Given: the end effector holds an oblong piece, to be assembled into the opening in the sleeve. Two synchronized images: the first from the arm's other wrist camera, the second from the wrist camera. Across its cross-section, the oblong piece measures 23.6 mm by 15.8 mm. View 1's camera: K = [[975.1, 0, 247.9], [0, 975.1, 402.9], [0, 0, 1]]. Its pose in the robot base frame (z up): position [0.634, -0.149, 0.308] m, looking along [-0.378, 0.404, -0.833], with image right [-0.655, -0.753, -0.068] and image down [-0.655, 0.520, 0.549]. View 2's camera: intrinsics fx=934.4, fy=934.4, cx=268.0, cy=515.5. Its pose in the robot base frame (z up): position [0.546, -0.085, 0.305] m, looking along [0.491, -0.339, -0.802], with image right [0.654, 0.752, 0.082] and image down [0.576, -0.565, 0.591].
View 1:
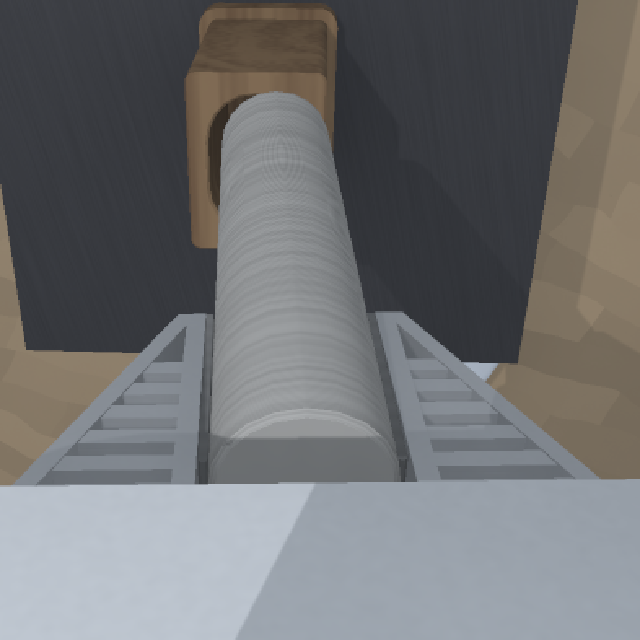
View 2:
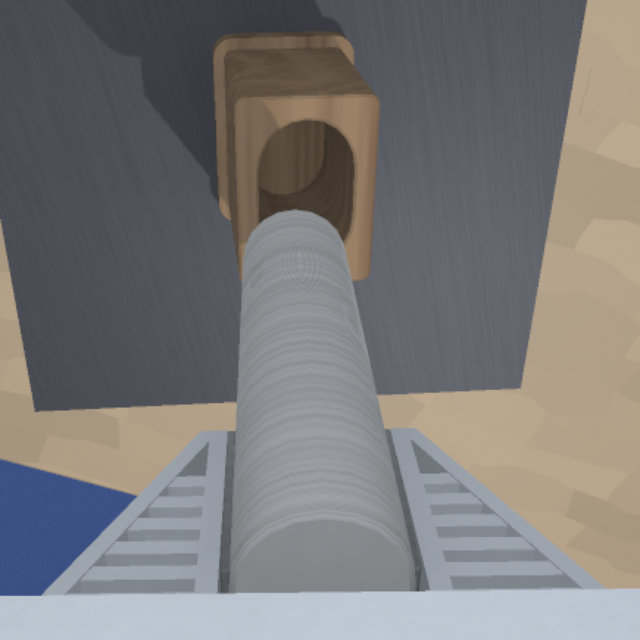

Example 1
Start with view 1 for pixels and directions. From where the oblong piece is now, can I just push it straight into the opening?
Not yet. Swing the oblong piece's tail end 4.5 deg to the left, pivoting on its tip. Shift the oblong piece 3.1 mm to the left and 7.7 mm further from the camera. Then push it straight in.
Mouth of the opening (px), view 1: (255, 166)
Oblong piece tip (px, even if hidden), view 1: (275, 169)
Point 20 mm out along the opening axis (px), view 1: (247, 210)
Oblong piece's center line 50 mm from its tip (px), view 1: (288, 342)
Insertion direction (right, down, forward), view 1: [0.07, -0.55, 0.83]
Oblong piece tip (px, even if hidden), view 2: (294, 284)
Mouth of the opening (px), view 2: (306, 195)
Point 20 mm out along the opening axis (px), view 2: (321, 236)
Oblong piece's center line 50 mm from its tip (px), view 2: (307, 449)
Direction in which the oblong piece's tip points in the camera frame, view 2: [-0.01, -0.57, 0.82]
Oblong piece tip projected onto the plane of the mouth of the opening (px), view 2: (281, 237)
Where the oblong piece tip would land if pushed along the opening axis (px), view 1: (280, 125)

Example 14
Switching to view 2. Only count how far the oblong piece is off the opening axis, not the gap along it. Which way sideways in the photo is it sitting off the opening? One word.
left

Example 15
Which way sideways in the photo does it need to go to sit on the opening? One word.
right

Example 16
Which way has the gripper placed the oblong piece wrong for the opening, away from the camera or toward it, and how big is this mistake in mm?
Away from the camera, 5.5 mm.
